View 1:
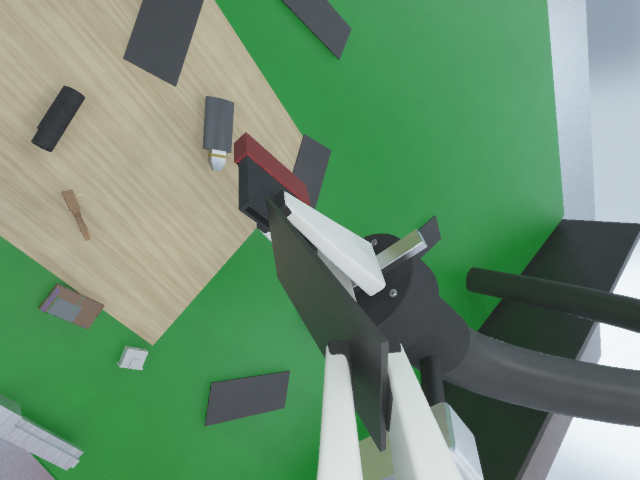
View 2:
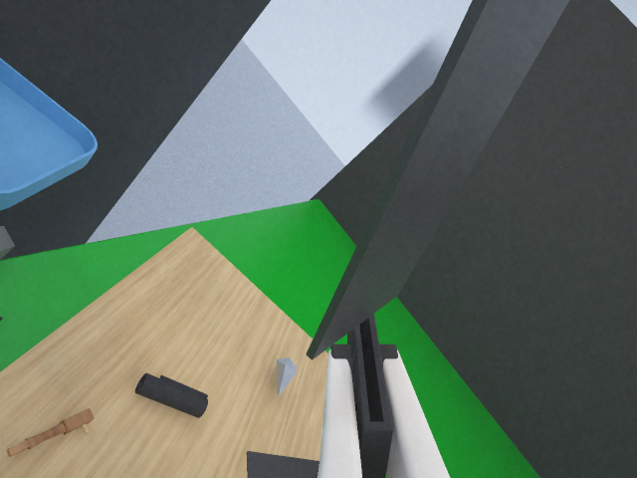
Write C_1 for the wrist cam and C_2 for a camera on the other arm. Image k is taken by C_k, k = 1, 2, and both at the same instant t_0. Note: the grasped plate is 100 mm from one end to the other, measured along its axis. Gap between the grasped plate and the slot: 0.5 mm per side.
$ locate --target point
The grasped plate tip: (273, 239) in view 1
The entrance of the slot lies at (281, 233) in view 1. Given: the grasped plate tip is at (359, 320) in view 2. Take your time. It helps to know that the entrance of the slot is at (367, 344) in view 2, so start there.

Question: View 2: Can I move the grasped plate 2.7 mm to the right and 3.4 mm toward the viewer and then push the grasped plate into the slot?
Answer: Not yet. Swing the grasped plate's back end 19 degrees to the left and 3 degrees toward the viewer, pivoting on its tip. Twist it 39 degrees anticlockwise, as seen from its back end. Then make that move, and slide it straight in.

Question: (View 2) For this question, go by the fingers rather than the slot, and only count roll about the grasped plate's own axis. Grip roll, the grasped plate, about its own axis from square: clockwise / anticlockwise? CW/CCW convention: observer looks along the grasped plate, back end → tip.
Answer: Anticlockwise
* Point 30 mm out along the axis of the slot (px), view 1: (287, 279)
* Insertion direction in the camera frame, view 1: [-0.17, -0.66, 0.73]
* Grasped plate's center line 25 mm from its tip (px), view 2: (397, 248)
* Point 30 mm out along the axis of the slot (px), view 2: (374, 253)
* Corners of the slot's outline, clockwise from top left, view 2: (355, 290), (365, 290), (383, 421), (370, 421)
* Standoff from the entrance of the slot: 5.1 mm
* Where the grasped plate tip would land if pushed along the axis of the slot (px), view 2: (358, 334)
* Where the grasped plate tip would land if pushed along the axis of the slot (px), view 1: (272, 232)

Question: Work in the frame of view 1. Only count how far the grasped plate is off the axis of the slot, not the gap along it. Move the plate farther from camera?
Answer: Yes

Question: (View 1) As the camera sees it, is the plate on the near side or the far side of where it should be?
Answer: the near side

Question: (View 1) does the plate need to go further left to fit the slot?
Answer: no

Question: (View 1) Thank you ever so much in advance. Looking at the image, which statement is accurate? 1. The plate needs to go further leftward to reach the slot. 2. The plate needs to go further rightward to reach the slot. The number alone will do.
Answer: 2
